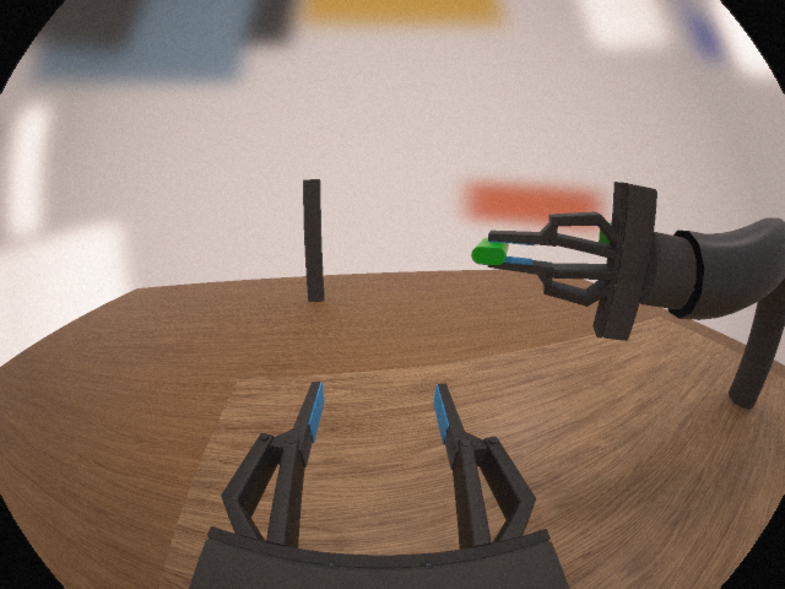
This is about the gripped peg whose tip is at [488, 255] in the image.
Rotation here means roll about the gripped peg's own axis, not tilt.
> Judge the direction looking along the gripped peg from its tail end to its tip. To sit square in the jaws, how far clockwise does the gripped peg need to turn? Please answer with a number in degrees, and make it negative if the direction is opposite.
-3
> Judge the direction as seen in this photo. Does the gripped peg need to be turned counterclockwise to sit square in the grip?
No
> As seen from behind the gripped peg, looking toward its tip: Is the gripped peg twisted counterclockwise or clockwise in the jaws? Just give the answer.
Clockwise
